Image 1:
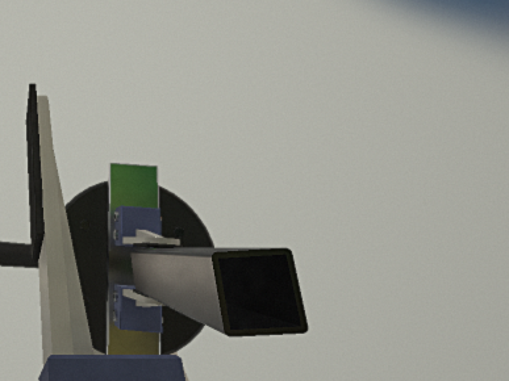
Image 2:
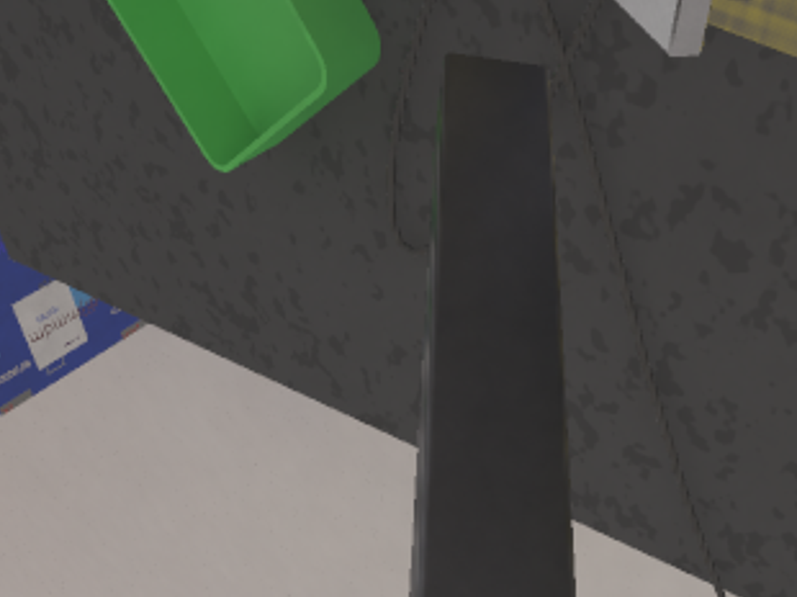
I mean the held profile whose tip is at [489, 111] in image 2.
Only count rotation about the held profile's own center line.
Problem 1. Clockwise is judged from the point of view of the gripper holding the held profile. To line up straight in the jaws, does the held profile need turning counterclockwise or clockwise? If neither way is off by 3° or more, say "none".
Counterclockwise
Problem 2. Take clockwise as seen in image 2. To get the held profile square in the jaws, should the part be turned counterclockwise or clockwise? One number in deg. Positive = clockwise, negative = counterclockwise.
-8
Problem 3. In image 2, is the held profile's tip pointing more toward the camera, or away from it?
Away
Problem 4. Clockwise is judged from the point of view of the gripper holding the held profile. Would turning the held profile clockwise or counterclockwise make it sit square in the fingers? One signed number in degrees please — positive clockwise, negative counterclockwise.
-8
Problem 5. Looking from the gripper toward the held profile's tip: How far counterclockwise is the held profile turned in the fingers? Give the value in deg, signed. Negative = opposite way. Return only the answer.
-8
